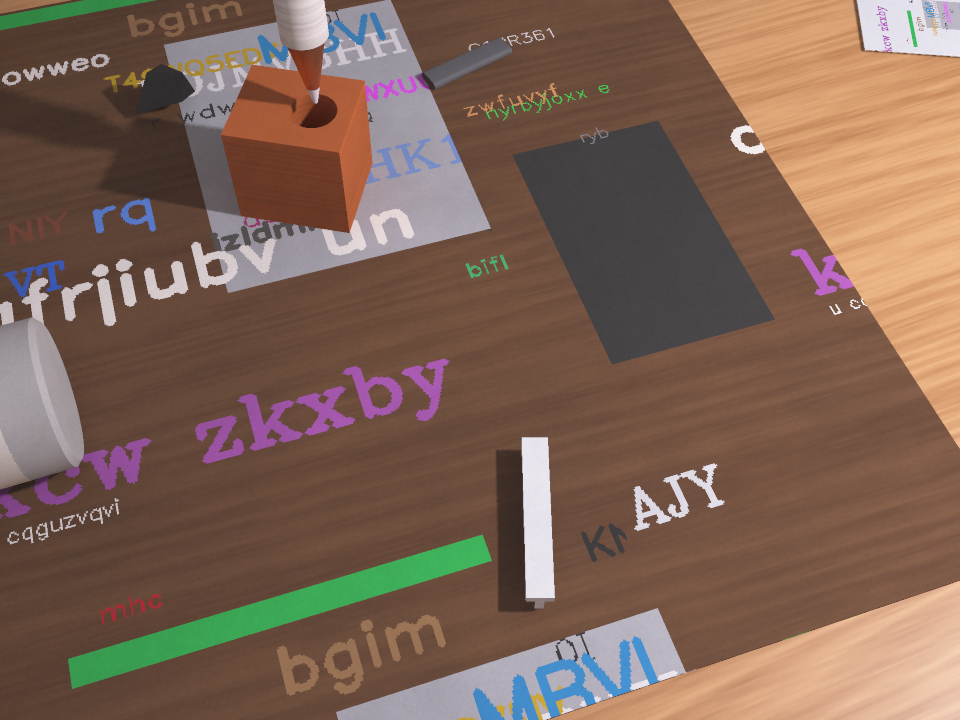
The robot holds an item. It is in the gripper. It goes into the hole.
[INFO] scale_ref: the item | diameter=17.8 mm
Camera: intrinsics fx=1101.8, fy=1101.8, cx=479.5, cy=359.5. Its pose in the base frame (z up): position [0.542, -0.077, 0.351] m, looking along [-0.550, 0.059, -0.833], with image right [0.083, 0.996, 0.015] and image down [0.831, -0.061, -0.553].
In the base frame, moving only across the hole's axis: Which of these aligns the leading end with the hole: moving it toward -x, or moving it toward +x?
+x

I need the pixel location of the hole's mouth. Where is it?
x=313, y=110

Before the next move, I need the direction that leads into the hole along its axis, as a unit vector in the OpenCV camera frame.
[-0.02, 0.55, 0.83]

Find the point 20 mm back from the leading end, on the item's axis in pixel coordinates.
x=308, y=59

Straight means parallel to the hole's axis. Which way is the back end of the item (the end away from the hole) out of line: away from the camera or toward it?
Away from the camera

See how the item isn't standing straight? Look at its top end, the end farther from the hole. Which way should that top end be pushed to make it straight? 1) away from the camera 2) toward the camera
2

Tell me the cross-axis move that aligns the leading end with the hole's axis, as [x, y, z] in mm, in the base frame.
[1.8, -1.2, 0.0]

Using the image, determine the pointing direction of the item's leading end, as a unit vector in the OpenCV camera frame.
[0.01, 0.62, 0.79]

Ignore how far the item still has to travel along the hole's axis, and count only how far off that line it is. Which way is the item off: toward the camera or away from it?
Away from the camera, 1.6 mm.

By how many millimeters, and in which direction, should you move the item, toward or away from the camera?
1.6 mm toward the camera

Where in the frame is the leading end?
x=315, y=102

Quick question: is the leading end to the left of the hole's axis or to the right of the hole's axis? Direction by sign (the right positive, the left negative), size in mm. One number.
1.4

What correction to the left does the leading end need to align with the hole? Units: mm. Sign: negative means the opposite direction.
1.4

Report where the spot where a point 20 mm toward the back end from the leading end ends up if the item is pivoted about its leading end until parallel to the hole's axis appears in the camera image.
x=309, y=61

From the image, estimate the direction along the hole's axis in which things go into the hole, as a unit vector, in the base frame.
[0.00, 0.00, -1.00]

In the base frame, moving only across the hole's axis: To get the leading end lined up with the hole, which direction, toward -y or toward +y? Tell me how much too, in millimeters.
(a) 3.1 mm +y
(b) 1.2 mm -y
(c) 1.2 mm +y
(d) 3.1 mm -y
b

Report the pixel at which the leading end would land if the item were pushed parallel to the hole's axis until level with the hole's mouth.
x=316, y=107

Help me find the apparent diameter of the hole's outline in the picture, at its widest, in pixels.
49

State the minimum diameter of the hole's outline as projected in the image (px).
34
